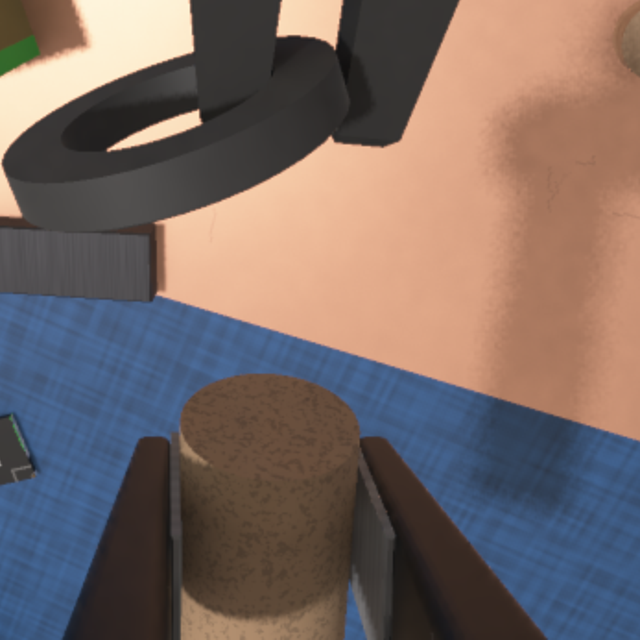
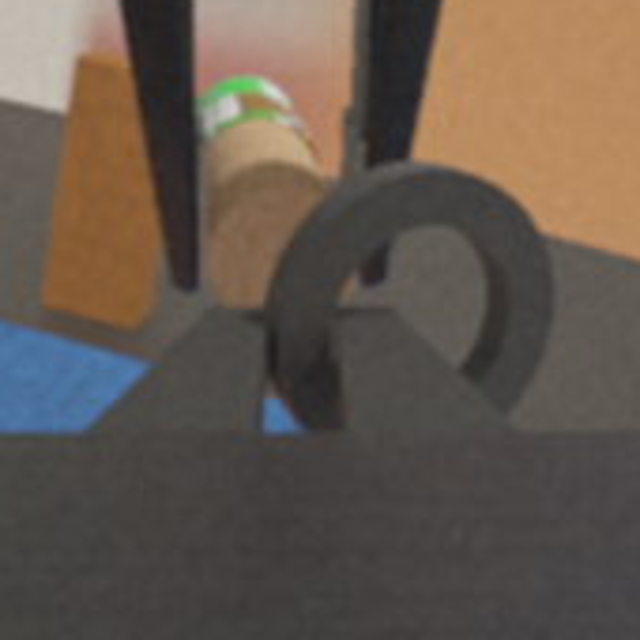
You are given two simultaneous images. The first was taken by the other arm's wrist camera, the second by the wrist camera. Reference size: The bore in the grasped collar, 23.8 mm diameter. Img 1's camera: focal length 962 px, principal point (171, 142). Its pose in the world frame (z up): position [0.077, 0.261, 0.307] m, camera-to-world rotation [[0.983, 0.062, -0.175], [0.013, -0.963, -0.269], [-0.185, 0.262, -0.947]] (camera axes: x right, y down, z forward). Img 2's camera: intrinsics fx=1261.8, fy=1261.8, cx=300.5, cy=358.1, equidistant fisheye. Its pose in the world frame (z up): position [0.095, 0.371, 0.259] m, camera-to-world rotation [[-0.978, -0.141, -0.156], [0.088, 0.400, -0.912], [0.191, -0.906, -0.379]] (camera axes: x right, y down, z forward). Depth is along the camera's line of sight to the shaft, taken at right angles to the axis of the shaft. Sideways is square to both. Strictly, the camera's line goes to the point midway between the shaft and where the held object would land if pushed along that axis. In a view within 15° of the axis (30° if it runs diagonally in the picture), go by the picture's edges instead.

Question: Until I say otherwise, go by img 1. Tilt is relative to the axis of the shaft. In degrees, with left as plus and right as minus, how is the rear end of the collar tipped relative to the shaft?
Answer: +19°

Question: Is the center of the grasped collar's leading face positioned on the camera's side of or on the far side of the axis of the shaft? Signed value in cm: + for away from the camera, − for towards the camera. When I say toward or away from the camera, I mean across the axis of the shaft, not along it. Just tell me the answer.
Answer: -0.46

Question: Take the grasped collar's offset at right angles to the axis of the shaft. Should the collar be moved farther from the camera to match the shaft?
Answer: Yes

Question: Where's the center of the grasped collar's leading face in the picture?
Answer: (182, 148)

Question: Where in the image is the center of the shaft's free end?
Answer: (269, 422)

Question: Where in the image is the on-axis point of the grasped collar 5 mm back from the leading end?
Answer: (167, 105)

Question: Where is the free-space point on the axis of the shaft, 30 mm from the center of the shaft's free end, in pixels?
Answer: (278, 197)

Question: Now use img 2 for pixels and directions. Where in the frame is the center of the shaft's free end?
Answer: (283, 259)

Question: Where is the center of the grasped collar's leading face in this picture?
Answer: (402, 312)

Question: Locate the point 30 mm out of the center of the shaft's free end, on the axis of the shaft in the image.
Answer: (304, 325)

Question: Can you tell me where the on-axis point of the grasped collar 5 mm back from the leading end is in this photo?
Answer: (422, 324)

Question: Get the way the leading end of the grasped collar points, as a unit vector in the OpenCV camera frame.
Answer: [-0.41, -0.32, 0.85]

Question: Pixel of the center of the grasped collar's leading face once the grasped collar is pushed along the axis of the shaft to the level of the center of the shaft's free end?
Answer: (358, 232)

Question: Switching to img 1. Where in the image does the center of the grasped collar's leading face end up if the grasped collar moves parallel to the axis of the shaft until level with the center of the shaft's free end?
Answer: (180, 441)

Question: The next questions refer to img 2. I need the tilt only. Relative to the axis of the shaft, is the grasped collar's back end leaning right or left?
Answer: right

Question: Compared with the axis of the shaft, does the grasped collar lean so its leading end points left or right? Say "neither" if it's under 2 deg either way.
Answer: left
